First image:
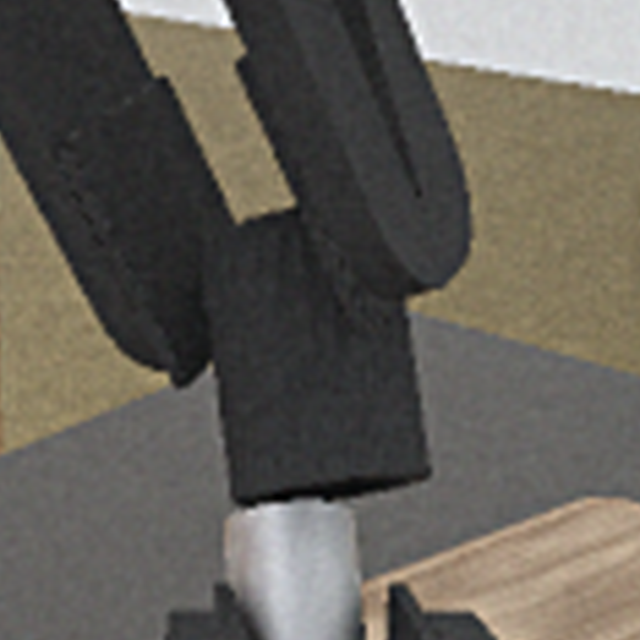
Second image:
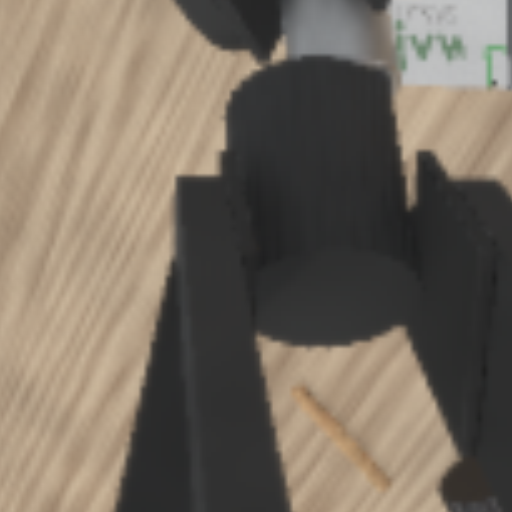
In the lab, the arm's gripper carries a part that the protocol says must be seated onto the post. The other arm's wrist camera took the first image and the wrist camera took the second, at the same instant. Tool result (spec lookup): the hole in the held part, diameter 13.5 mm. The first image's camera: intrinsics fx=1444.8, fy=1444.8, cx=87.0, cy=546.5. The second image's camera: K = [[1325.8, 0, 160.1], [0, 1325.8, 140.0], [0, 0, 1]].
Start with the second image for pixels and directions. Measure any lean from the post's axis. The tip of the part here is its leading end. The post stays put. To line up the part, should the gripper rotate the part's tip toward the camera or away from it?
Rotate the tip 9.9° toward the camera.

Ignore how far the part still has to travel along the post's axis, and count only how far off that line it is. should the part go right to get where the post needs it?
yes
